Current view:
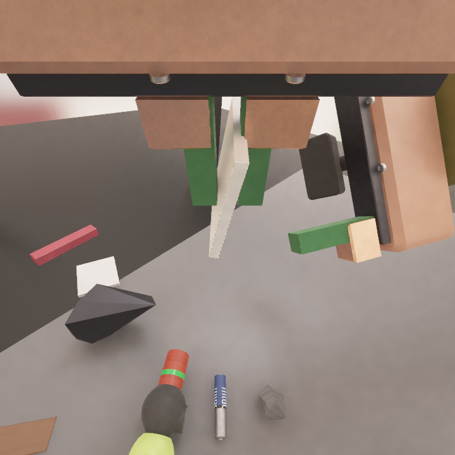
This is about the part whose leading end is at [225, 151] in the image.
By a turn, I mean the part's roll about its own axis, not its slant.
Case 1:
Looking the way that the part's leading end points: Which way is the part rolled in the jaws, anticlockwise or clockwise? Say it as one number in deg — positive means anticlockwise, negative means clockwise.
-12

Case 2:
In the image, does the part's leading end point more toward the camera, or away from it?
away
